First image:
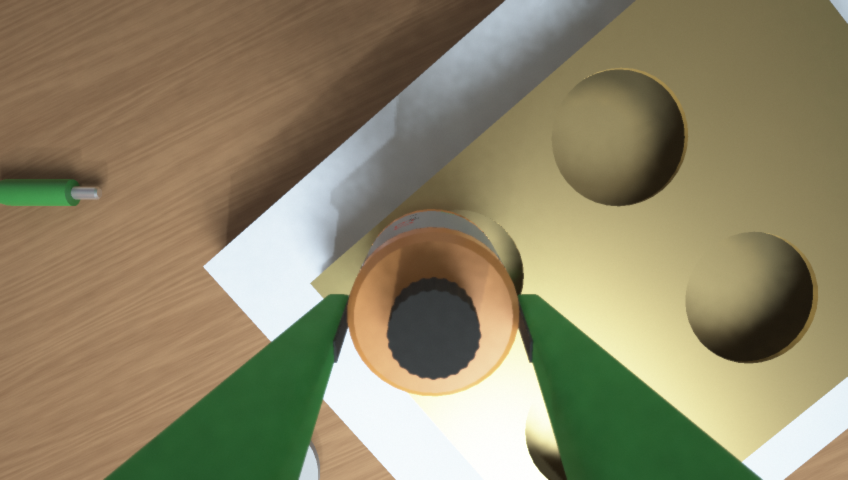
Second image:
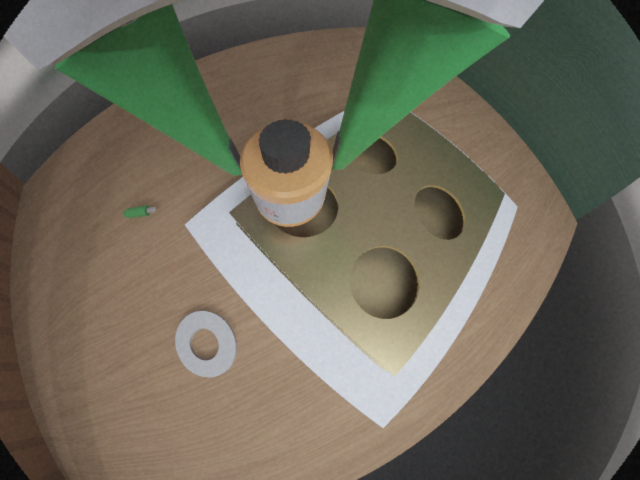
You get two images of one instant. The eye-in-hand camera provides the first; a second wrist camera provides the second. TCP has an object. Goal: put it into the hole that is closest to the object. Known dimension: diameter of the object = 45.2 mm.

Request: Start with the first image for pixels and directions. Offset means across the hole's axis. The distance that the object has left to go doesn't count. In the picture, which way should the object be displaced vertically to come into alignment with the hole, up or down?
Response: Down

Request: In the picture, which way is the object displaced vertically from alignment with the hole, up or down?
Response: Up

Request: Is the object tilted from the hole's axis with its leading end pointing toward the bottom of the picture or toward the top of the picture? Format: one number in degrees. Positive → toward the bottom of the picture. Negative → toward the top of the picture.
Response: -7
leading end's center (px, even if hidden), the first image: (432, 274)
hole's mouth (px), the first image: (456, 276)
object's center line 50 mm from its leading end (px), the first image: (433, 324)
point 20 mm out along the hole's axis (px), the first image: (459, 285)
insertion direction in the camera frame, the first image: [-0.01, -0.09, 1.00]
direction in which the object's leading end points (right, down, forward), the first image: [-0.01, -0.20, 0.98]
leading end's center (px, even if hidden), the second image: (289, 194)
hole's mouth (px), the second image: (303, 204)
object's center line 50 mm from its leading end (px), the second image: (285, 148)
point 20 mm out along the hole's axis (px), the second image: (303, 188)
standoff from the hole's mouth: 10.5 mm
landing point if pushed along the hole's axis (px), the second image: (290, 202)
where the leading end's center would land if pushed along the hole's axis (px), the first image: (432, 270)

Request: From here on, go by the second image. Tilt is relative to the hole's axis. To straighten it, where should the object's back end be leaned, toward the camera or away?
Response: It should be leaned away from the camera.
